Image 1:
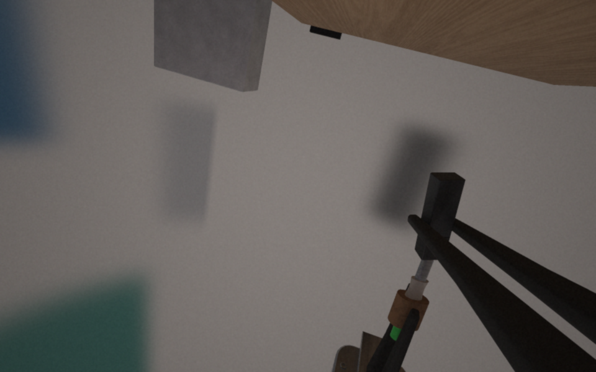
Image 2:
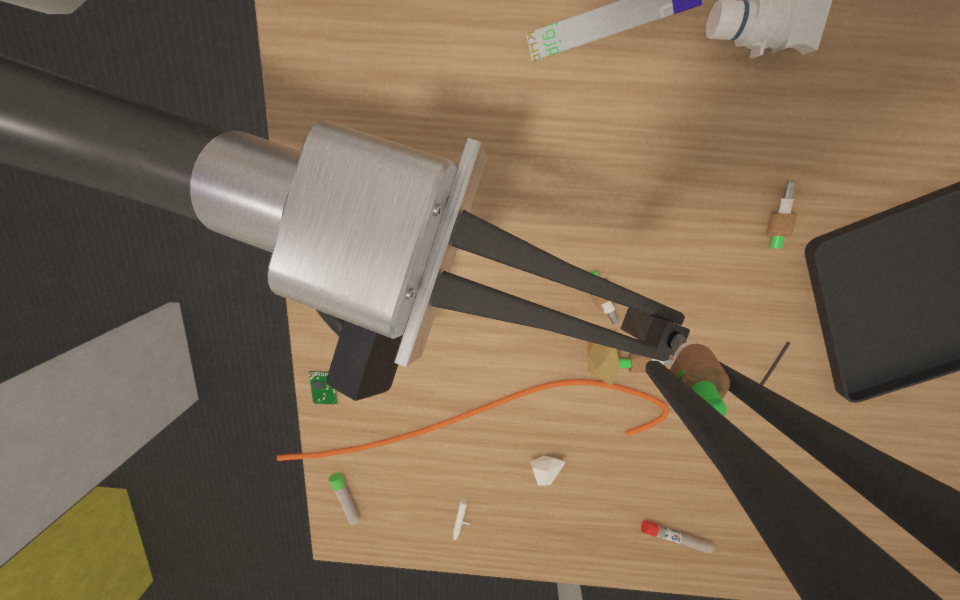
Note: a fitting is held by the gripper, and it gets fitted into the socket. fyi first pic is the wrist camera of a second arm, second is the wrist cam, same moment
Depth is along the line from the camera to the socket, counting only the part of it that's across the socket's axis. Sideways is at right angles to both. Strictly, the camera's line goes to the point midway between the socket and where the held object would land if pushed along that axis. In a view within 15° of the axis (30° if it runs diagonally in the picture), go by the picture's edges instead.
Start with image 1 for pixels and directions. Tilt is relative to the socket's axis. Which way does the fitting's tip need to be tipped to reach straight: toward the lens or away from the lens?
Toward the lens, by 16°.

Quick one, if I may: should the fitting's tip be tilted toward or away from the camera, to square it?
Toward

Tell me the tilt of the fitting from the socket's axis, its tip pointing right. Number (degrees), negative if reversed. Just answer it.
+7

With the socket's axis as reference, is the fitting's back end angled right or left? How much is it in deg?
left, 7°

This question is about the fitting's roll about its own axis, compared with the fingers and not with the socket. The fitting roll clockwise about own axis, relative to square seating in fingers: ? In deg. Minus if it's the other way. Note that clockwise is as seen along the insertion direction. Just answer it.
+20

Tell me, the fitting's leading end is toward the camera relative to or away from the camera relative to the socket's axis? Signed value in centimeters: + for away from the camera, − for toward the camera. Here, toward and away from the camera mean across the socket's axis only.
0.0

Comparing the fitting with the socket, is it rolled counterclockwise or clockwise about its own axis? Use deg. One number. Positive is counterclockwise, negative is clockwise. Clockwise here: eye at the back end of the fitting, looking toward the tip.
-2

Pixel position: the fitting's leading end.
(428, 258)

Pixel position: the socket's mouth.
(428, 254)

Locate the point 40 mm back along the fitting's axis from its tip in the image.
(402, 323)

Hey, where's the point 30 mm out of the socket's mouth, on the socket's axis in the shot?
(418, 298)

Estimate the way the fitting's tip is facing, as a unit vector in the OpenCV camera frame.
[0.23, -0.95, -0.23]

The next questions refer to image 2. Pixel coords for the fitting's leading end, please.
(677, 341)

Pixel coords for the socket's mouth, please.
(673, 339)

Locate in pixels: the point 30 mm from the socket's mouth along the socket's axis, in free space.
(718, 360)

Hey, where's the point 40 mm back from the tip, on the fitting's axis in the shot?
(703, 394)

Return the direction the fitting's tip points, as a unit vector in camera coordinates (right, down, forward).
[0.25, -0.28, 0.93]

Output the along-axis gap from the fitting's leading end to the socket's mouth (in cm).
0.3 cm

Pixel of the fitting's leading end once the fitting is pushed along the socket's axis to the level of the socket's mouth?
(673, 339)

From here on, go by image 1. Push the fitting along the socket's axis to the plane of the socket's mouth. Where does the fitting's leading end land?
(429, 254)
